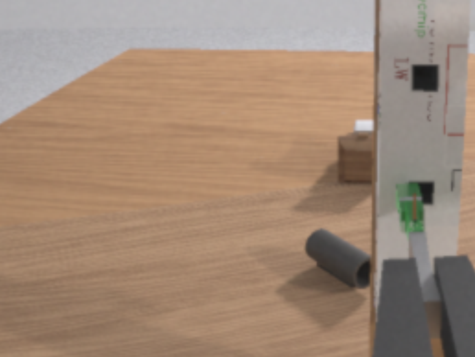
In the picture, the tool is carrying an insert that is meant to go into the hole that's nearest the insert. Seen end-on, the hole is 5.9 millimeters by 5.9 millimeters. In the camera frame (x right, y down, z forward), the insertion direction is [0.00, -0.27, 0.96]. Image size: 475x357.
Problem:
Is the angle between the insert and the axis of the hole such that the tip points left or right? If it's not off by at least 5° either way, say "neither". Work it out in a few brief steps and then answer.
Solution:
Tip at [407, 193]
50 mm back along its center line: [426, 299]
If it were straight, that would be at [425, 302]
The difference has a component of 2.0 px right
At about 5.71 px/mm, that's 2.0 / 5.71 = 0.4 mm
Its tail end leans asin(0.4 / 50) = 0° that way
=> neither

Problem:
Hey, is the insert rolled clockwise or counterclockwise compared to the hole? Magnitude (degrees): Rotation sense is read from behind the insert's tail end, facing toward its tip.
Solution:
3° counterclockwise

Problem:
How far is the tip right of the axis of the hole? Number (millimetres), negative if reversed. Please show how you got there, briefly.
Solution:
Tip at [407, 193], hole at [420, 193]
Gap along the axis ≈ 0.2 mm
Pushed straight in, it lands at [407, 192]
Its miss has a component of 13.6 px left
Scale that way ≈ 4.16 px/mm
Offset = 13.6 / 4.16 = 3.3 mm
=> -3.3
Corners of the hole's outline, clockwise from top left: [409, 181], [433, 181], [432, 204], [408, 204]
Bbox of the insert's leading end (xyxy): [396, 182, 417, 203]
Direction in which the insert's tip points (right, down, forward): [0.00, -0.25, 0.97]
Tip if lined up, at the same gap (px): [421, 193]
